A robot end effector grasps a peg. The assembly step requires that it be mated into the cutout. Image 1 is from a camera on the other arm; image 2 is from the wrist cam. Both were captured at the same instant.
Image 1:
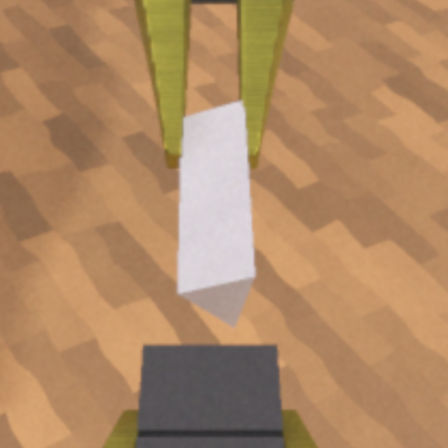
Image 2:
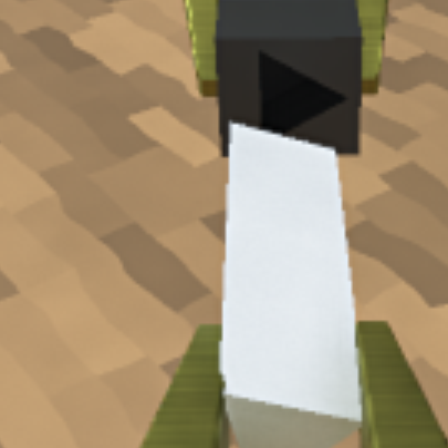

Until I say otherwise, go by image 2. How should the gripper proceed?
Twist the peg 13° clockwise, as seen from its rear end. Shift the peg 0.3 cm to the right and 0.1 cm nearer to the camera. Then slide it straight in.
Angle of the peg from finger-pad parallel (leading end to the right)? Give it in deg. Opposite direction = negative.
-1
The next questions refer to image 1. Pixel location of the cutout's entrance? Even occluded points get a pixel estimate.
[210, 378]
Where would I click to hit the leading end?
[222, 300]
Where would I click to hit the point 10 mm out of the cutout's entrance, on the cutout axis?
[210, 344]
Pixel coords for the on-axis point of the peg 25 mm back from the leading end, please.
[220, 232]
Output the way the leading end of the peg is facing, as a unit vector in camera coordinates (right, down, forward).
[0.01, 0.83, -0.56]
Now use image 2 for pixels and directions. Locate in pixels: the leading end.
[274, 163]
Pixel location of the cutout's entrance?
[289, 99]
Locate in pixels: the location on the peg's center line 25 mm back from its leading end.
[276, 236]
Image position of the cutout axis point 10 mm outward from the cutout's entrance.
[290, 120]
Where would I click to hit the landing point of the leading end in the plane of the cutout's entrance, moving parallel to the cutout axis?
[274, 105]
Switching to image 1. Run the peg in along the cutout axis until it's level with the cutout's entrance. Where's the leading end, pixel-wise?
[223, 381]
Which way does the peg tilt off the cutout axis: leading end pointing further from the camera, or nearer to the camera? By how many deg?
1° nearer
